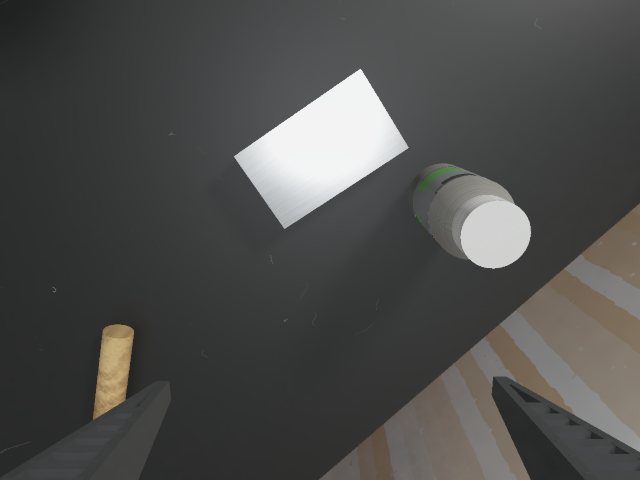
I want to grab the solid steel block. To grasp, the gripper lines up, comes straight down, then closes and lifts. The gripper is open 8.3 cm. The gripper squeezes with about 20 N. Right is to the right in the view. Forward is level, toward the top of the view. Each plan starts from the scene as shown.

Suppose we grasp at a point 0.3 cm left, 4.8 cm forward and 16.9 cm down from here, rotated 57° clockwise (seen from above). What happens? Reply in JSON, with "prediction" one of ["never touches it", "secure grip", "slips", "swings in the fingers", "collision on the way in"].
{"prediction": "secure grip"}

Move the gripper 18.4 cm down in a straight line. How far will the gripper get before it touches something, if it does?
About 12.4 cm

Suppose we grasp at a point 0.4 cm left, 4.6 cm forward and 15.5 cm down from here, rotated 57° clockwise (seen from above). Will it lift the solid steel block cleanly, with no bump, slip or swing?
Yes

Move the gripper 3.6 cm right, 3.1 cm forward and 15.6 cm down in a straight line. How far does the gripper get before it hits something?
About 8.4 cm

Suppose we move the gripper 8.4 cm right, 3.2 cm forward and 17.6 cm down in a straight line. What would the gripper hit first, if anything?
The bottle

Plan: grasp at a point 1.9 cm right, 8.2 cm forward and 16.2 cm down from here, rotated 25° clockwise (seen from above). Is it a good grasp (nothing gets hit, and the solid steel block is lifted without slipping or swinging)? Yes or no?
No

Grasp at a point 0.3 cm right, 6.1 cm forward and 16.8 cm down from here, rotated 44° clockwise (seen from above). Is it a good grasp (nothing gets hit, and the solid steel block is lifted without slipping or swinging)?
No

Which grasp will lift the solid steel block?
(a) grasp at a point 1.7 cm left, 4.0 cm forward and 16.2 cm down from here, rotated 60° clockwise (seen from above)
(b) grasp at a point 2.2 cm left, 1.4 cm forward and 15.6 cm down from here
(a)

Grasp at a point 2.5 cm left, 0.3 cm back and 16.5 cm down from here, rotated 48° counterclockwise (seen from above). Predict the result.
A finger hits the solid steel block on the way in.

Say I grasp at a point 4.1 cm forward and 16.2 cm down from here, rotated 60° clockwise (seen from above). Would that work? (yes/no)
yes
